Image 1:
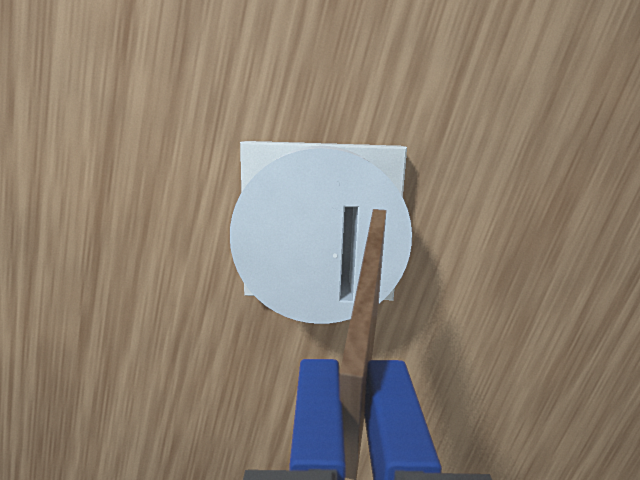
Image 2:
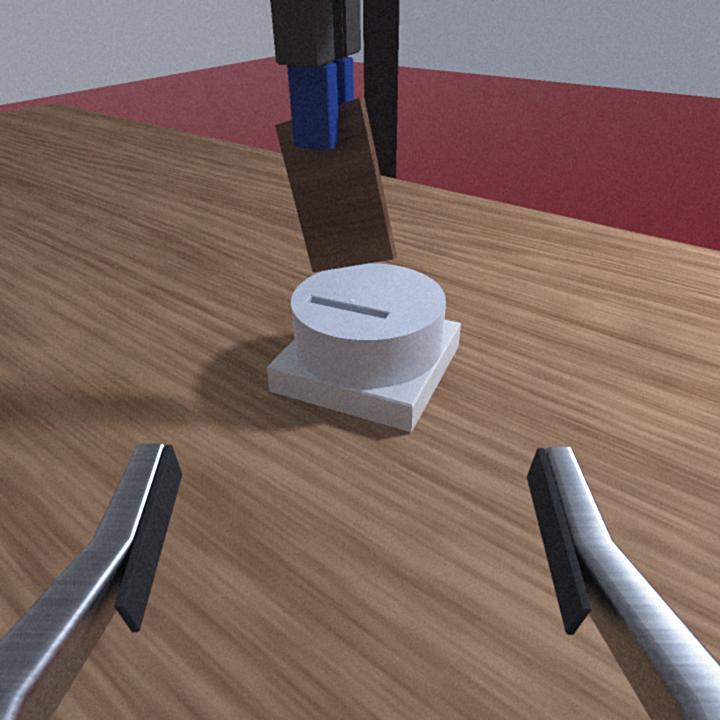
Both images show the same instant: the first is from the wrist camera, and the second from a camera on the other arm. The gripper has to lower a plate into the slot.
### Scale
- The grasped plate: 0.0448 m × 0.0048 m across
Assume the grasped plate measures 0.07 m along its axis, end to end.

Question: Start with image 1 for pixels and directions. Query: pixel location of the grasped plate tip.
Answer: [376, 259]

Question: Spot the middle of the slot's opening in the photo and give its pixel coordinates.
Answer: [348, 255]

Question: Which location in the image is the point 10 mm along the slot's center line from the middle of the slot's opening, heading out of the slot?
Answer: [350, 263]

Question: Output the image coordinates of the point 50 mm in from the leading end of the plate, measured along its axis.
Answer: [359, 364]

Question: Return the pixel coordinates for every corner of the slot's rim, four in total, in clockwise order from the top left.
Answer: [344, 207], [358, 207], [352, 301], [340, 301]

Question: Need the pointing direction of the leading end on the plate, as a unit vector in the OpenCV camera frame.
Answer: [0.21, -0.55, 0.81]

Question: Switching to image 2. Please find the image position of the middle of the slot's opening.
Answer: [346, 306]

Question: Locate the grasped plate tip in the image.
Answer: [353, 265]

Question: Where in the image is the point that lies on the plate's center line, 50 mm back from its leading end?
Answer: [328, 158]

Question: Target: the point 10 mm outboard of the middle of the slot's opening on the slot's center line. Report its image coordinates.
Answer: [346, 289]

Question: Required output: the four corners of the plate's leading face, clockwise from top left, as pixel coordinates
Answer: [312, 272], [317, 270], [397, 257], [393, 259]

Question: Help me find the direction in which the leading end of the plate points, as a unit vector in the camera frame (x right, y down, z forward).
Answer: [0.22, 0.93, 0.29]

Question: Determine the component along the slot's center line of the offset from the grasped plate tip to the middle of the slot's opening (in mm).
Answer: 29 mm

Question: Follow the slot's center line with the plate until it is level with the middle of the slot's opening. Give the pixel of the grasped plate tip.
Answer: [355, 317]

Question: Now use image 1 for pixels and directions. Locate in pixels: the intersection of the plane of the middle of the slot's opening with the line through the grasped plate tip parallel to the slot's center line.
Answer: [367, 238]

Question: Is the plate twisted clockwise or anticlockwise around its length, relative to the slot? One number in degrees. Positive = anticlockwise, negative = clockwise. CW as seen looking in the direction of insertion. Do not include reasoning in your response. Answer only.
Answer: 1.1

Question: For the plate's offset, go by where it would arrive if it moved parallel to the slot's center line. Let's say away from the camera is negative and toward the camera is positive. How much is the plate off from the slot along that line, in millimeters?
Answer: +6 mm

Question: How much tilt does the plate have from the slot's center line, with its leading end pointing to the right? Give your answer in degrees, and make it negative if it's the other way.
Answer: 16.3

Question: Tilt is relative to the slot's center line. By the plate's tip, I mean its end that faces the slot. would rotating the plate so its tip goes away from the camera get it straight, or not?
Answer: yes

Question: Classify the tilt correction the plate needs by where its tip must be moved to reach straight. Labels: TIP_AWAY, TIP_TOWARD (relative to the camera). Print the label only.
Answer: TIP_AWAY

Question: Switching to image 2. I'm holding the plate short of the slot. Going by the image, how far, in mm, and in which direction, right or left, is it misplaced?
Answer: 4 mm, right

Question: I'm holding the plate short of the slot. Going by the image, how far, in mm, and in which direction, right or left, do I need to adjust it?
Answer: 4 mm, left
